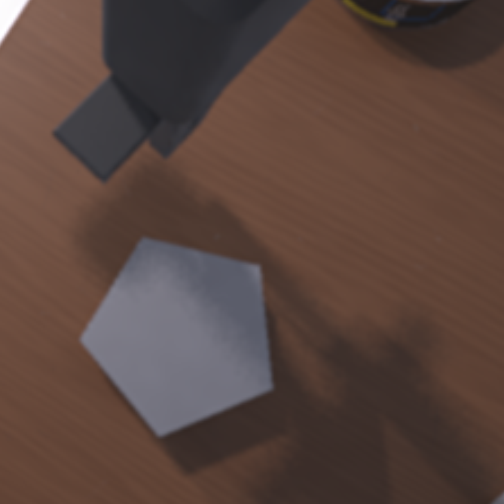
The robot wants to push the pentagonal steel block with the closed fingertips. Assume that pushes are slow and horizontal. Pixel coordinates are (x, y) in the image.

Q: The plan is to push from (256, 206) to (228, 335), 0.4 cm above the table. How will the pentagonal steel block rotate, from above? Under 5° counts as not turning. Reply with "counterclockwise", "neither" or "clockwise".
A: clockwise
